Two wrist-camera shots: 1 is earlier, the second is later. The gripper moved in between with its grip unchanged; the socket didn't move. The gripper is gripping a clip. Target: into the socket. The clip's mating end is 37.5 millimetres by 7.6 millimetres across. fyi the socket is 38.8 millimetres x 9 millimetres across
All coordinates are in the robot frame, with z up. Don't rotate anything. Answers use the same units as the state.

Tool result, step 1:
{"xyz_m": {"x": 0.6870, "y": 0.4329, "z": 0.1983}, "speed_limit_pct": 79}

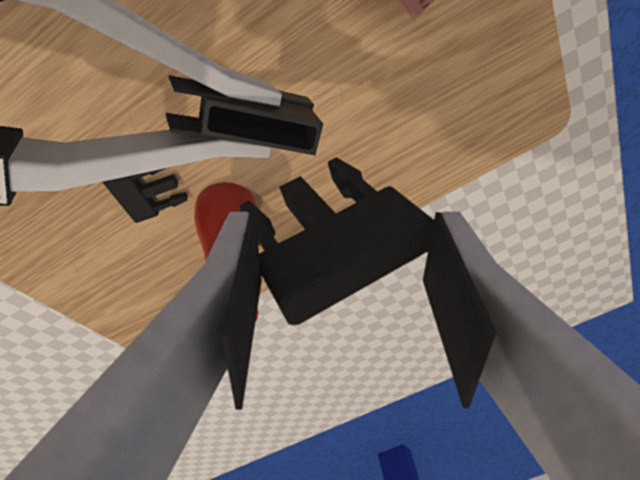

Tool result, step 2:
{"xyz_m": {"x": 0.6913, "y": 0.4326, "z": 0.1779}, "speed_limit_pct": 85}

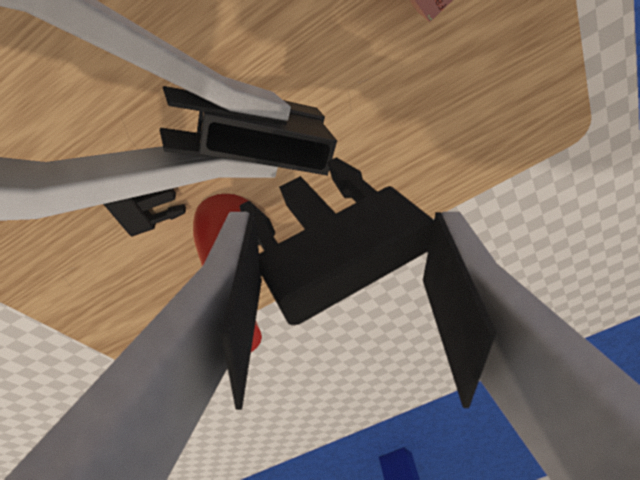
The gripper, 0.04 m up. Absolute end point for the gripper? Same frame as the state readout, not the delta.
{"x": 0.6913, "y": 0.4326, "z": 0.2179}
